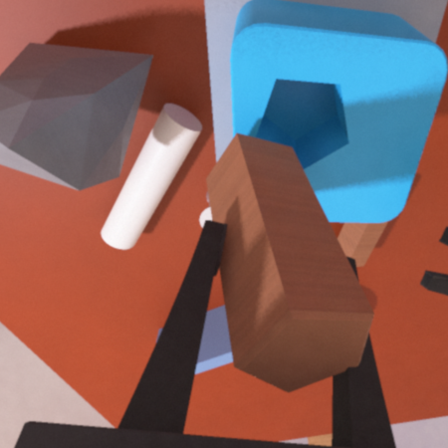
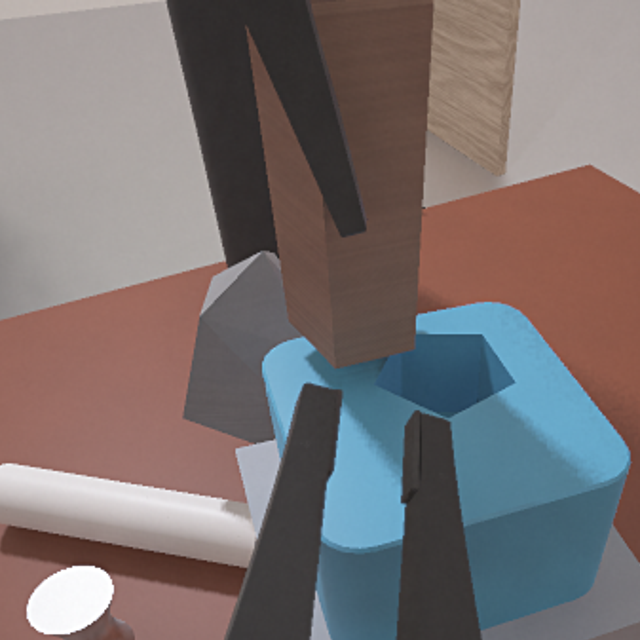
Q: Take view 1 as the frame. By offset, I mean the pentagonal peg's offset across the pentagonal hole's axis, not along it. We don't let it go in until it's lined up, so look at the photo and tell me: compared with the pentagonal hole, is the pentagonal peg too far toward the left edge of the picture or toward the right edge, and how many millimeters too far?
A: Toward the left edge, 20 mm

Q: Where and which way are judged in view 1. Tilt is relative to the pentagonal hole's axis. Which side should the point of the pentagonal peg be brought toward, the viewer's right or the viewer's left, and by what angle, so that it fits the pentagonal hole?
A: The viewer's right, 9°

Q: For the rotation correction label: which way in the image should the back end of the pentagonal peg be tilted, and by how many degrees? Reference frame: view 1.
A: Left, 9°

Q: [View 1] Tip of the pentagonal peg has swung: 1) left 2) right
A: 1

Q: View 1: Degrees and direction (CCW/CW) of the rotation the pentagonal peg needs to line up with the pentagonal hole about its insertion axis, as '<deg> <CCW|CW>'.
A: 16 CCW

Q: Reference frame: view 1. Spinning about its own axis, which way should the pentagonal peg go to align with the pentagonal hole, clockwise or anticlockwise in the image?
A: It should go anticlockwise.

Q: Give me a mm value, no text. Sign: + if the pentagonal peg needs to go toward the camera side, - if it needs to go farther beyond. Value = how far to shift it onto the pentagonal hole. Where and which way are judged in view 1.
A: 15

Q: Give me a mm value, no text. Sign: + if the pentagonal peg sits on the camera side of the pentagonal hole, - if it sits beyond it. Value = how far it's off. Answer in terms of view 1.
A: -15

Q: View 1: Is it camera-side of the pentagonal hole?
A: No.

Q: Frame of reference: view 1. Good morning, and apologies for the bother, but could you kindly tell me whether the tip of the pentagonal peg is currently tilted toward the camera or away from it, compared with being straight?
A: Toward

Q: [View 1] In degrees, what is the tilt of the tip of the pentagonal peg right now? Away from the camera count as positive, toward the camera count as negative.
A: -2°
